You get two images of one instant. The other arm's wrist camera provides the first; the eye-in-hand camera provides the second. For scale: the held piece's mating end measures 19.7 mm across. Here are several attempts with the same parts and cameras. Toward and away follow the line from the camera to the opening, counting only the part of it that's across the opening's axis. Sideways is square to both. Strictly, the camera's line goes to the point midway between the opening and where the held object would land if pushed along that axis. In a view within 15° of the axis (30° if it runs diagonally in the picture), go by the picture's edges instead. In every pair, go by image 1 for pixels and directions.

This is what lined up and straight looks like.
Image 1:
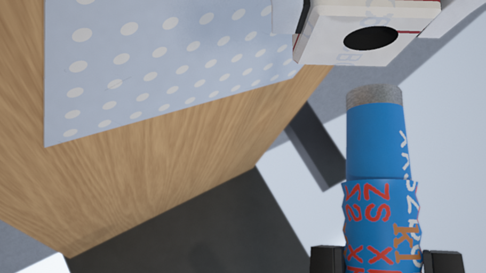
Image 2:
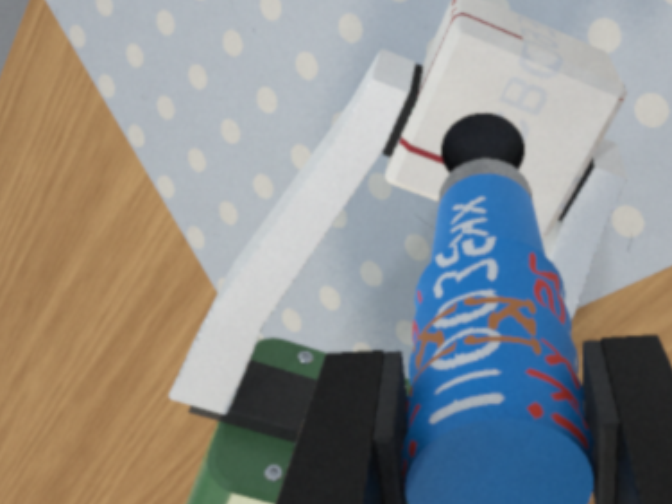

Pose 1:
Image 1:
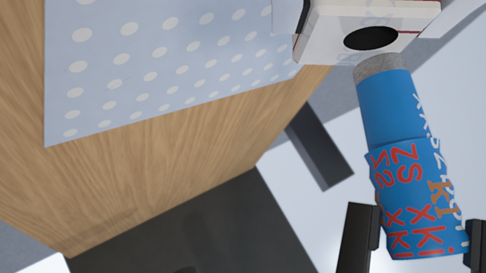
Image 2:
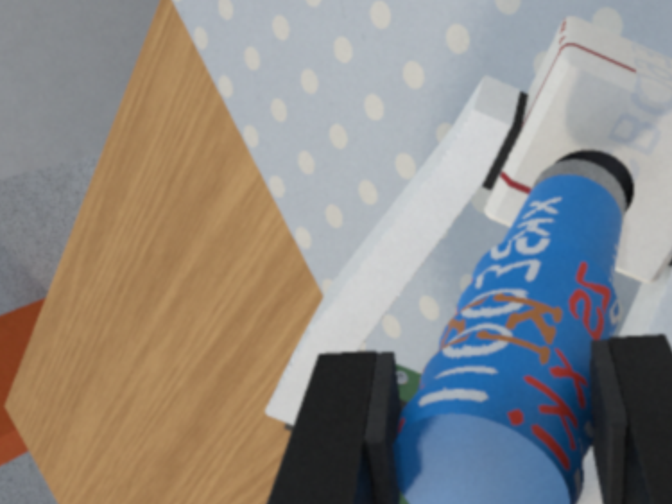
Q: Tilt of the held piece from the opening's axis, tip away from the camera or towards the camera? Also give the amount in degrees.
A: Away, 1°

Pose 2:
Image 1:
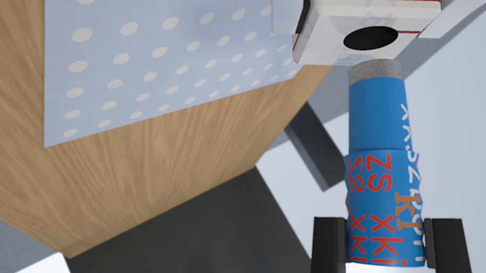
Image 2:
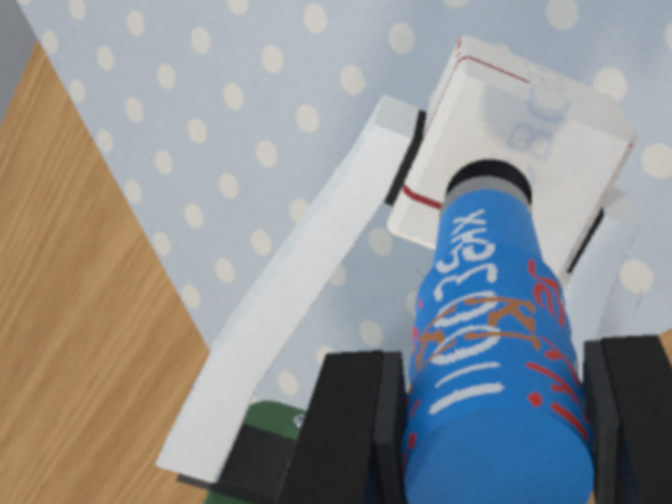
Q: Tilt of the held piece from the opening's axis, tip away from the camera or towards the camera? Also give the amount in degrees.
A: 0°

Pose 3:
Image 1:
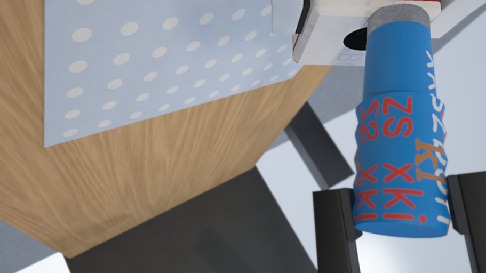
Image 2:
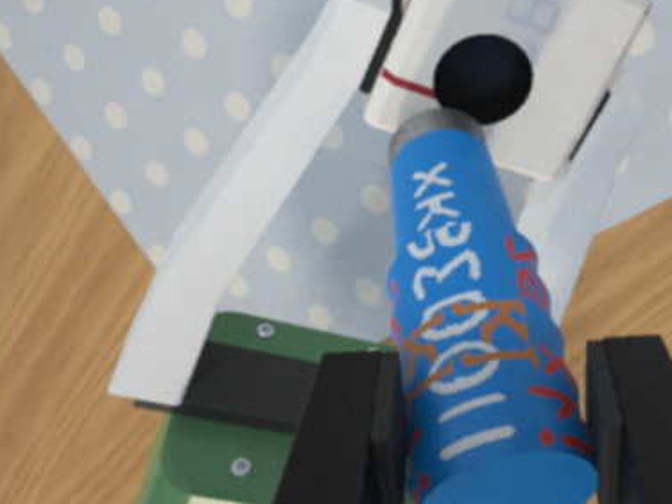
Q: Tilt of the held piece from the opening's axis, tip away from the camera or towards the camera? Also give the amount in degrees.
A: Away, 10°
